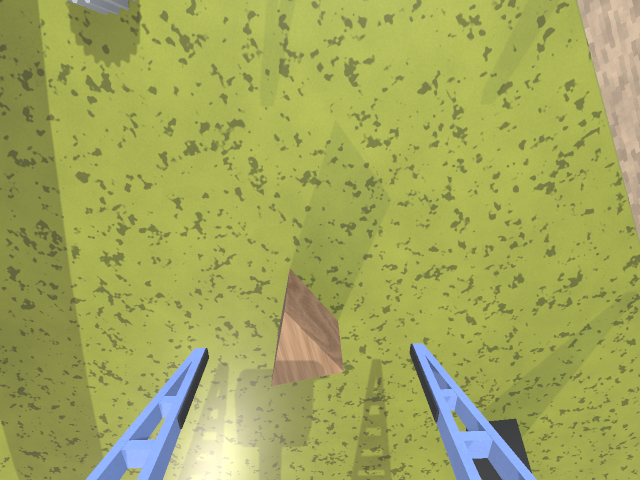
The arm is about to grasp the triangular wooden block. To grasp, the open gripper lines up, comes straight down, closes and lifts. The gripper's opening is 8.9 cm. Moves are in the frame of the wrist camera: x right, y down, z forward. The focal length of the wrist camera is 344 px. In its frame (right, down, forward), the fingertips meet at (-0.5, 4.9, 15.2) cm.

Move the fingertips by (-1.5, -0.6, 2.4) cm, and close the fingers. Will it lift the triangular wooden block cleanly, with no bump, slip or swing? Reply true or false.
true

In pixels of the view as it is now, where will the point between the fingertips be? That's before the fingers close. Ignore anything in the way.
(282, 324)

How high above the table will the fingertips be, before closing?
2.8 cm
